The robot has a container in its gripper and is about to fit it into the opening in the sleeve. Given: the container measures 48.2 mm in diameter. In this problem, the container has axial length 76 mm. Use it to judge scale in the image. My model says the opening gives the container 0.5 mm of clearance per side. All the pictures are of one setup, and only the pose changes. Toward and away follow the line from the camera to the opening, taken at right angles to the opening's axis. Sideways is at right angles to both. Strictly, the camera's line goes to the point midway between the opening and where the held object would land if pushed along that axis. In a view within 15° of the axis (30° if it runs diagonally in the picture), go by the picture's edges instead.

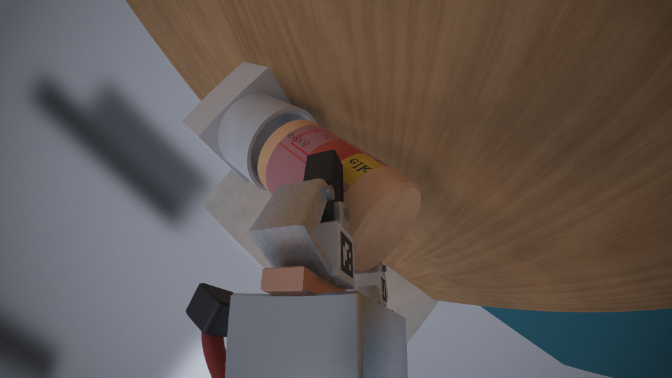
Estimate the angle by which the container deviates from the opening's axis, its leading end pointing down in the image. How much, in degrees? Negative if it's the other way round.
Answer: -4

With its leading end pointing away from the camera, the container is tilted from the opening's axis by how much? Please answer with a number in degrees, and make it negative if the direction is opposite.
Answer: 3
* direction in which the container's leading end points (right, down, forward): [-0.65, -0.50, 0.57]
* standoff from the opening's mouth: 12.6 mm

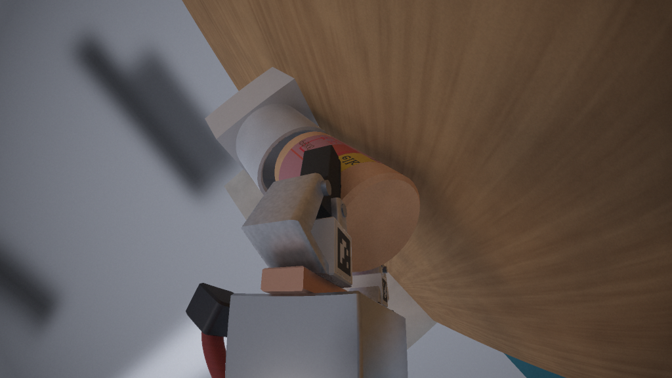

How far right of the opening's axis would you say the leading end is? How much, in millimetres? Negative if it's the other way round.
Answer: 5.1

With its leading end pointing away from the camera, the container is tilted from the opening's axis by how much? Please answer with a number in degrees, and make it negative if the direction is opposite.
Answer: 17
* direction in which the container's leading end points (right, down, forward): [-0.46, -0.39, 0.80]
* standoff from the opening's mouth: 6.9 mm

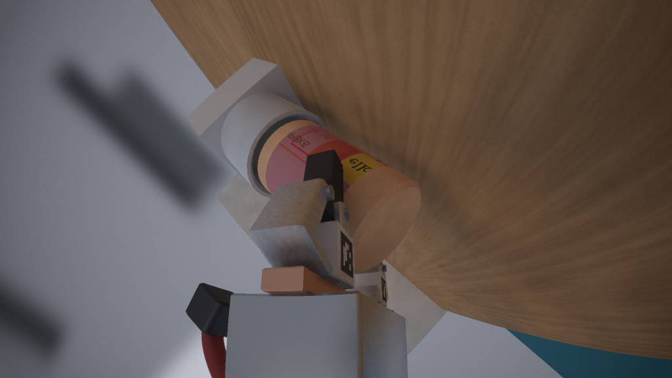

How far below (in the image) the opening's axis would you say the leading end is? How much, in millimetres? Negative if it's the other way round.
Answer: -0.2

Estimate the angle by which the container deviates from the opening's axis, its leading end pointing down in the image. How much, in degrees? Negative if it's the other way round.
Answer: 0

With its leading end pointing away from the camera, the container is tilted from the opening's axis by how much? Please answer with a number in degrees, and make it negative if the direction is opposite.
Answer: 0
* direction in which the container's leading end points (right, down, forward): [-0.65, -0.49, 0.58]
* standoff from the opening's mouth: 0.7 mm

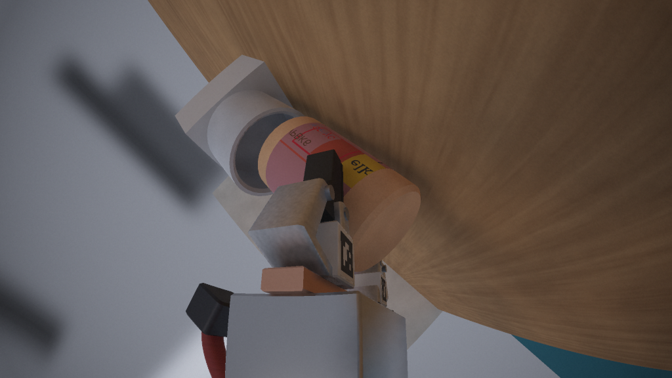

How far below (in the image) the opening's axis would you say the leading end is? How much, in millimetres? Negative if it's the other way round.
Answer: -7.1

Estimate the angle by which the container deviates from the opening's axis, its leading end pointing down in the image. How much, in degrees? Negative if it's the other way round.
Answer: -2

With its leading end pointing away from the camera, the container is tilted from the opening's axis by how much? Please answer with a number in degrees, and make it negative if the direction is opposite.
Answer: -1
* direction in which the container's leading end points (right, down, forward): [-0.64, -0.54, 0.55]
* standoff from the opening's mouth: 5.5 mm

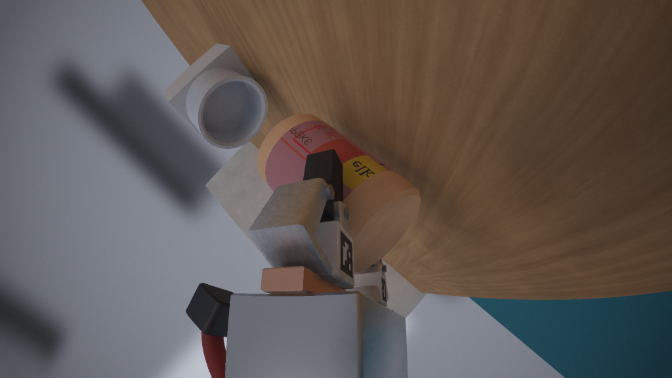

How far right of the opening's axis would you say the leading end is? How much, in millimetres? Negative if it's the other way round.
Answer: 7.9

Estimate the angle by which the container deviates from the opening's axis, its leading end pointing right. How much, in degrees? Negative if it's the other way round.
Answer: 1

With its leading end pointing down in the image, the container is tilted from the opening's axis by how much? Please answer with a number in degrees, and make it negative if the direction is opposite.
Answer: -5
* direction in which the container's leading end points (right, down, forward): [-0.64, -0.57, 0.52]
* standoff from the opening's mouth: 67.4 mm

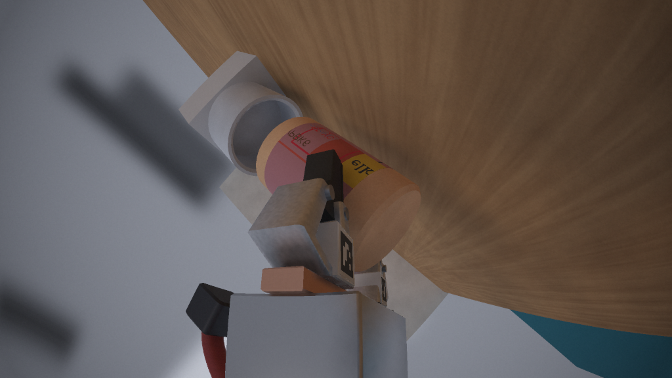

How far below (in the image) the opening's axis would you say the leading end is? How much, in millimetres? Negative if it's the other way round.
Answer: -0.1

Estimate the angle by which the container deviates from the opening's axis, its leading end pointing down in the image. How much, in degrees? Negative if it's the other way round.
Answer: -1

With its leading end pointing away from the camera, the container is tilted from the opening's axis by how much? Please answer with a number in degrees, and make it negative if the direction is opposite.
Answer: -3
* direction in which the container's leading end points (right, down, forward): [-0.66, -0.53, 0.53]
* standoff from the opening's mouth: 26.8 mm

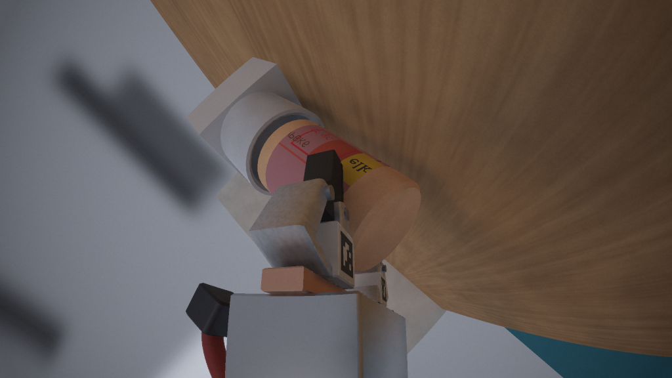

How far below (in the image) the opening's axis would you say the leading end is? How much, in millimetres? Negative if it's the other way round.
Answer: 0.0

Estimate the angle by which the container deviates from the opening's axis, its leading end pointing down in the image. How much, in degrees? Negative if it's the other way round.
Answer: 0

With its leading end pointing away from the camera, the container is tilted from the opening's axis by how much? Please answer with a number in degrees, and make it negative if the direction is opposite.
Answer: 0
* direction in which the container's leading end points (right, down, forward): [-0.65, -0.50, 0.57]
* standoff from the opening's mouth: 2.9 mm
